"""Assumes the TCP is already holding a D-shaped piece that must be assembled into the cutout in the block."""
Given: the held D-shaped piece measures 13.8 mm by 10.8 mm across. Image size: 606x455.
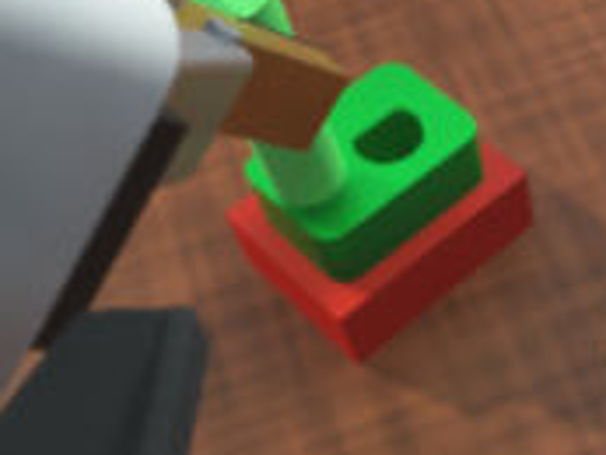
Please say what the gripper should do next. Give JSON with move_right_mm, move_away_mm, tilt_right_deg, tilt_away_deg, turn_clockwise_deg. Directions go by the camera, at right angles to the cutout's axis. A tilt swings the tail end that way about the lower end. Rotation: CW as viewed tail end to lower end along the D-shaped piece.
{"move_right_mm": 16.3, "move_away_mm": 7.3, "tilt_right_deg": 2, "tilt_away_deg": 4, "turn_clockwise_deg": 2}
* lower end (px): [308, 174]
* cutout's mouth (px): [387, 134]
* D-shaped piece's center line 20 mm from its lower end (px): [276, 104]
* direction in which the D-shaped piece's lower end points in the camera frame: [0.08, 0.45, 0.89]
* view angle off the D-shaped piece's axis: 39°
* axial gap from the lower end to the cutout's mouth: 3.6 mm
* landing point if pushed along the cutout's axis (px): [313, 187]
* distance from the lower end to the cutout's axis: 17.8 mm
